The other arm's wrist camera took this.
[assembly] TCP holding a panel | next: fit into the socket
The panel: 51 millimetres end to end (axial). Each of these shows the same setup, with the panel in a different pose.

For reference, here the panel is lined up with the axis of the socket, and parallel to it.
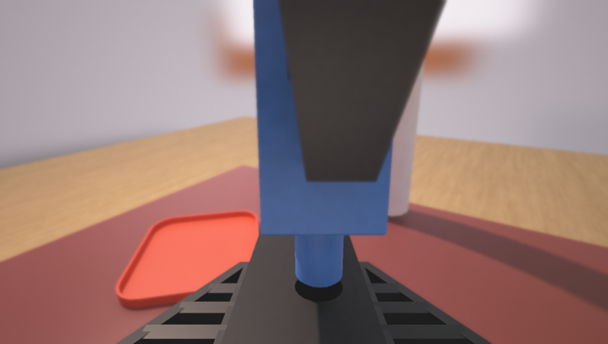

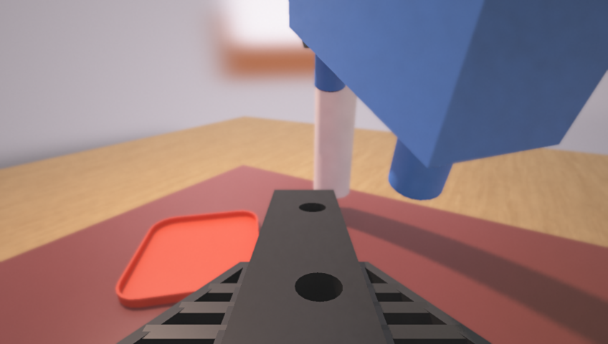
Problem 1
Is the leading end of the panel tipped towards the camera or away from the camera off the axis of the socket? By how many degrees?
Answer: away, 25 degrees

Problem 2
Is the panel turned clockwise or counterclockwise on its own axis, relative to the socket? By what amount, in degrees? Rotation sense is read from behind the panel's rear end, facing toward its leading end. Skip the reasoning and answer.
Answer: counterclockwise, 15 degrees

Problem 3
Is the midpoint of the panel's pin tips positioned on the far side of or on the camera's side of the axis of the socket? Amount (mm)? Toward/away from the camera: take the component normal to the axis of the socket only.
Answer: camera's side, 3.1 mm

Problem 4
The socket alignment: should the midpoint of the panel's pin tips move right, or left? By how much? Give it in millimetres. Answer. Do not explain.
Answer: left, 10.7 mm
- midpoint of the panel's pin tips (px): (361, 123)
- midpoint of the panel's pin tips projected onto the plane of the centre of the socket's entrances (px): (356, 243)

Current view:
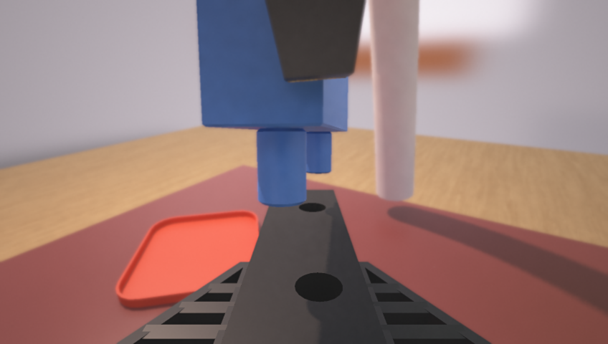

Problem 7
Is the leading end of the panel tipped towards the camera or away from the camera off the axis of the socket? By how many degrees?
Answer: towards, 6 degrees

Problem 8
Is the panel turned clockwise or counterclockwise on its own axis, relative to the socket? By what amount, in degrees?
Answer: clockwise, 11 degrees

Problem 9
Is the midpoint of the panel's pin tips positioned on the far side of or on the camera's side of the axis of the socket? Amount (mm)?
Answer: far side, 0.7 mm

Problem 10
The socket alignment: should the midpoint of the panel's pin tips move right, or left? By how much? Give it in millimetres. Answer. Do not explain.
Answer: right, 2.5 mm
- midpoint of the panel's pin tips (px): (305, 183)
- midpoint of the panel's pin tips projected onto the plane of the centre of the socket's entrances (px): (305, 234)

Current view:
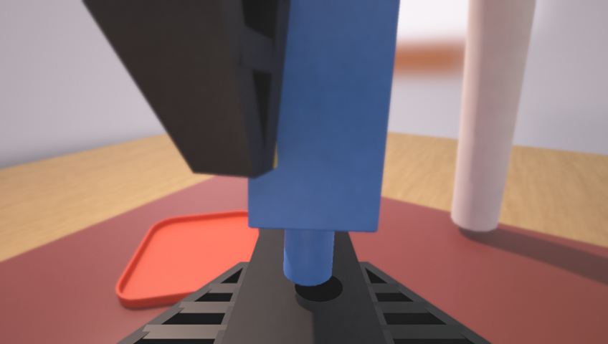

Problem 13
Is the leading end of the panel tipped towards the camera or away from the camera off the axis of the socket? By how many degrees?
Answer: towards, 1 degree

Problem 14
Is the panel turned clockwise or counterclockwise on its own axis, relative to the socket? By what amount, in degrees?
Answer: 0 degrees

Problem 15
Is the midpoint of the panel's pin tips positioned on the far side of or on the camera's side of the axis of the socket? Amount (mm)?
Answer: camera's side, 1.3 mm

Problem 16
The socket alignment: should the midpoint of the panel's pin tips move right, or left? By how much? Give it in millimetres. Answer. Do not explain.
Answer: right, 2.2 mm
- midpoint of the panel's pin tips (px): (306, 226)
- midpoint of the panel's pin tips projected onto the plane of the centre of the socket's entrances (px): (306, 237)

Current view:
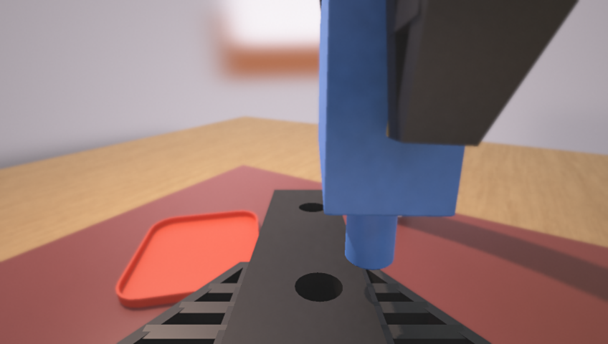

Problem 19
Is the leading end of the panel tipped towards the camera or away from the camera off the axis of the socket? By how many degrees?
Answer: away, 2 degrees

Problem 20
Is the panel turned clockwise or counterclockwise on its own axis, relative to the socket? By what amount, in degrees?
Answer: clockwise, 2 degrees

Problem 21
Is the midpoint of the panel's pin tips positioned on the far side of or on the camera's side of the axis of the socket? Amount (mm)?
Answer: far side, 1.1 mm

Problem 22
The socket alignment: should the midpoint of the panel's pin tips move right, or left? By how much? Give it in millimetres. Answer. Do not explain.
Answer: left, 10.0 mm
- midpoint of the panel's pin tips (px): (353, 211)
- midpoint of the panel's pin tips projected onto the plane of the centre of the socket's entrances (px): (352, 235)
